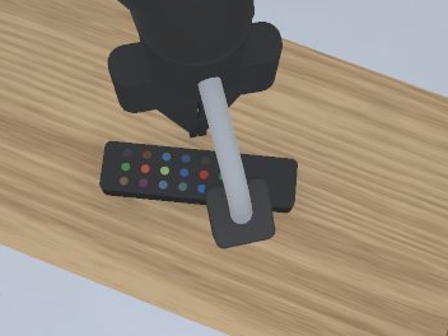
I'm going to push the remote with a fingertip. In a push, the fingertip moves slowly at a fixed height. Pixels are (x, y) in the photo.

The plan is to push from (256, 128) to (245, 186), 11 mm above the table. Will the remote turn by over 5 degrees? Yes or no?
Yes
